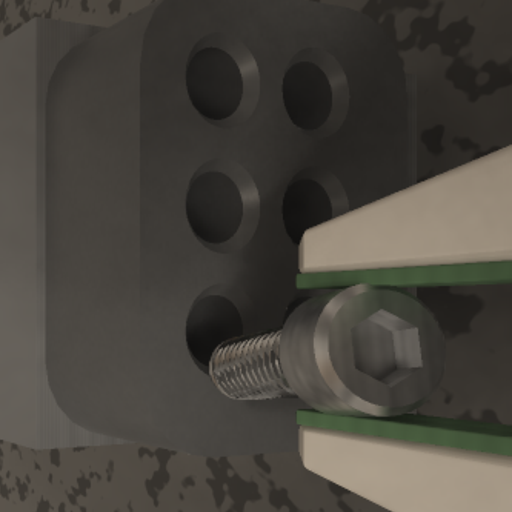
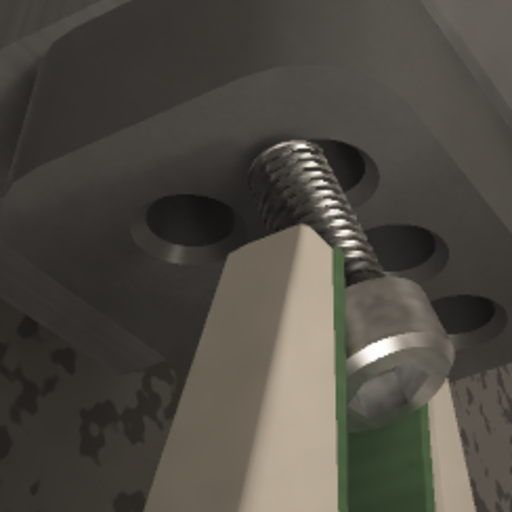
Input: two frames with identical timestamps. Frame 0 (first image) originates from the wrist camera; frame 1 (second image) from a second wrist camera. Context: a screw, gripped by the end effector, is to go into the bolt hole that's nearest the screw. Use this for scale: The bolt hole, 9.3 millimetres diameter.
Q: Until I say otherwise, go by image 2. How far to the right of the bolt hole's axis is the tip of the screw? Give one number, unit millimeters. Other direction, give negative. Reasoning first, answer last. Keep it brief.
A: Tip at (285, 167), bolt hole at (319, 179)
Gap along the axis ≈ 1.4 mm
Pushed straight in, it lands at (285, 156)
Its miss has a component of 34.2 px left
Scale that way ≈ 10.13 px/mm
Offset = 34.2 / 10.13 = 3.4 mm
Answer: -3.4

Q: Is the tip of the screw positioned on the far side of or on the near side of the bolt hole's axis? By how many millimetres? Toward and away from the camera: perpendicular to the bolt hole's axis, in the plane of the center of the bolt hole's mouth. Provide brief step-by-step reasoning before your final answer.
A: Image 2: tip at (285, 167), bolt hole at (319, 179)
Image 1: tip at (238, 368), bolt hole at (223, 331)
Let g be the gap along the axis, d the offset away from image 2's camera, and s the offset to the right in image 2
s ≈ -3.4 mm
In image 2 it looks -1.2 mm out along the axis: 0.76 g + 0.64 d + 0.01 s = -1.2
In image 1 it looks 4.7 mm across the axis (down is positive): -0.85 d - 0.53 s = 4.7
Solving: g = 1.3 mm, d = -3.4 mm
Answer: 3.4 mm to the near side

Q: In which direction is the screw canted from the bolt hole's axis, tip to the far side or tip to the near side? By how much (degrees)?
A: 3 degrees to the far side

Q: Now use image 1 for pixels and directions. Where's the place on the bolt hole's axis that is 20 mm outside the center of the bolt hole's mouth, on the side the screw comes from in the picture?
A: (377, 334)

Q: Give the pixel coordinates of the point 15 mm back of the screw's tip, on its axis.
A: (310, 358)

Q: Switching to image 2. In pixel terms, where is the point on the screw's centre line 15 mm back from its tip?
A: (339, 283)

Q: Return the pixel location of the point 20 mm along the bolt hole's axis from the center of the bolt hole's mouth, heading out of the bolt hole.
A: (318, 354)

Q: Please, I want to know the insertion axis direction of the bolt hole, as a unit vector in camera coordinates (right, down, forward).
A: [-0.07, -0.70, 0.71]

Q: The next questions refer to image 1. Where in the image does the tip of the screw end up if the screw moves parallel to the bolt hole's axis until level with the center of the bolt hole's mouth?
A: (229, 368)
